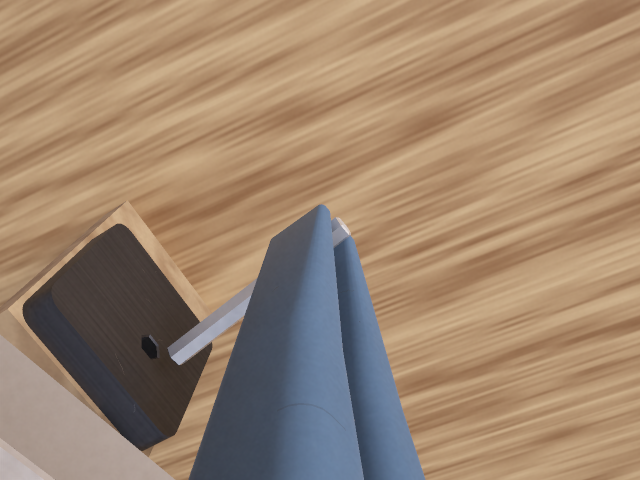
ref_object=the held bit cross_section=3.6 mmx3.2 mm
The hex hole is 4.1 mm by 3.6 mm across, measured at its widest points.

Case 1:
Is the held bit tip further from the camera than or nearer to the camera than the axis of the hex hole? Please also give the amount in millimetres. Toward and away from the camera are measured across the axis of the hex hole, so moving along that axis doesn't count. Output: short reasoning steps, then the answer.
Tip at (174, 356), hex hole at (150, 346)
Gap along the axis ≈ 4.7 mm
Pushed straight in, it lands at (150, 369)
Its miss has a component of 11.0 px nearer to the camera
Scale that way ≈ 3.62 px/mm
Offset = 11.0 / 3.62 = 3.0 mm
Final answer: 3.0 mm nearer
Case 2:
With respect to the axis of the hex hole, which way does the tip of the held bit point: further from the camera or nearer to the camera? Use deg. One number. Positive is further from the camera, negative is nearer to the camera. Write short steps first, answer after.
If it were straight, the held bit would be seen about 59° from end-on
It's seen about 65° from end-on
Its back end leans 65 - 59 = 6° further from the camera, so its tip points nearer to the camera
Final answer: -6
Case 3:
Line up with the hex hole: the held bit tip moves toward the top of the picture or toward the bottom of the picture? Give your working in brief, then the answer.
Tip at (174, 356), hex hole at (150, 346)
Gap along the axis ≈ 4.7 mm
Pushed straight in, it lands at (150, 369)
Its miss has a component of 20.1 px toward the bottom of the picture
Scale that way ≈ 6.48 px/mm
Offset = 20.1 / 6.48 = 3.1 mm
Final answer: Up
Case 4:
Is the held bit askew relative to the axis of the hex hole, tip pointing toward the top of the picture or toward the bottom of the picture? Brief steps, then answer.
Tip at (174, 356)
30 mm back along its center line: (331, 235)
If it were straight, that would be at (345, 263)
The difference has a component of 31.5 px toward the top of the picture
At about 7.11 px/mm, that's 31.5 / 7.11 = 4.4 mm
Its back end leans asin(4.4 / 30) = 8° that way, so its tip points toward the bottom of the picture
Final answer: Down
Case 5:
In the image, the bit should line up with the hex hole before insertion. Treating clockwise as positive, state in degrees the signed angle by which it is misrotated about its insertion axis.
-7°
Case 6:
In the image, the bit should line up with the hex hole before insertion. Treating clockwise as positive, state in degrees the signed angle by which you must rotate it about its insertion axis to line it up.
+7°
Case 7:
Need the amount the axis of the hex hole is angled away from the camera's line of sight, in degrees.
58
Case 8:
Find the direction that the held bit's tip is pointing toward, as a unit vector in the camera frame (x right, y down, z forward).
[-0.78, 0.61, 0.16]
